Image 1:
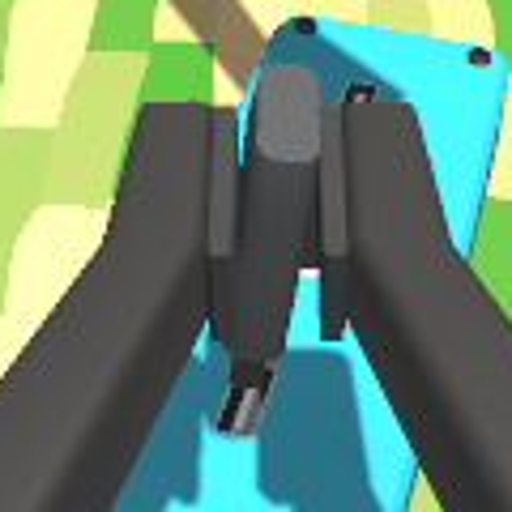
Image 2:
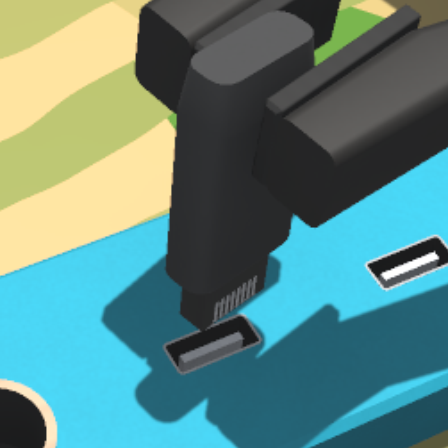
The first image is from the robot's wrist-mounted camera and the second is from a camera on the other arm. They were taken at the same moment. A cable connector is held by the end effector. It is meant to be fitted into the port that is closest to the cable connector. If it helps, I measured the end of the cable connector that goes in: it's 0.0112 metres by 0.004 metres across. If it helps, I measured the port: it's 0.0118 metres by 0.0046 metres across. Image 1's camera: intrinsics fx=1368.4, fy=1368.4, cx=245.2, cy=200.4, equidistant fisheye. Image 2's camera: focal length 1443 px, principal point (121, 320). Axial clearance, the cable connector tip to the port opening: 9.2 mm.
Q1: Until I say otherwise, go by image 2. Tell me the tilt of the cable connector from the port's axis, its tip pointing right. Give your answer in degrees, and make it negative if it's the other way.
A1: 2
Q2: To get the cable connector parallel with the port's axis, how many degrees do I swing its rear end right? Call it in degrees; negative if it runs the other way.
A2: 2
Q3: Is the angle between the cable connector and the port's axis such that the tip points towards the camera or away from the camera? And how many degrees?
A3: Towards, 6°
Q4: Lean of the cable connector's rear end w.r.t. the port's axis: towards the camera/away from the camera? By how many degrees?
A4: Away, 6°
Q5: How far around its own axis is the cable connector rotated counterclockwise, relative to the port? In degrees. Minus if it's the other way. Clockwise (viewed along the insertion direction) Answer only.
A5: 15
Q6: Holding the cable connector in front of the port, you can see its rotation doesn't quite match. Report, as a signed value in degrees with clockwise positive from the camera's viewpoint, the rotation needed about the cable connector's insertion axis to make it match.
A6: +15 degrees
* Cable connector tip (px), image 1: (246, 352)
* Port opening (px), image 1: (246, 398)
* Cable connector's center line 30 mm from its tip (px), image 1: (276, 179)
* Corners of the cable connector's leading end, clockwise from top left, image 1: (231, 316), (263, 318), (261, 390), (228, 388)
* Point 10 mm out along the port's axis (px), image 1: (247, 346)
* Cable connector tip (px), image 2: (221, 302)
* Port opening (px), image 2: (212, 343)
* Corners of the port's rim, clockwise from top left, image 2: (164, 346), (242, 314), (260, 340), (181, 373)
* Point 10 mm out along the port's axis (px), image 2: (220, 298)
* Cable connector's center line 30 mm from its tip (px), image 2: (244, 118)
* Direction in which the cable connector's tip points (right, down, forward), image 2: [-0.03, 0.67, 0.75]
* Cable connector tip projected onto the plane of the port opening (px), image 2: (214, 342)
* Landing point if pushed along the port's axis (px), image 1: (245, 400)
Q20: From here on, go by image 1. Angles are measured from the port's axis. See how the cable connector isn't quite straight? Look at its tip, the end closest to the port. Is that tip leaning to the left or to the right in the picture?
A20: Left
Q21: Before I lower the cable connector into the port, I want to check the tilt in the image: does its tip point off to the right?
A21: No
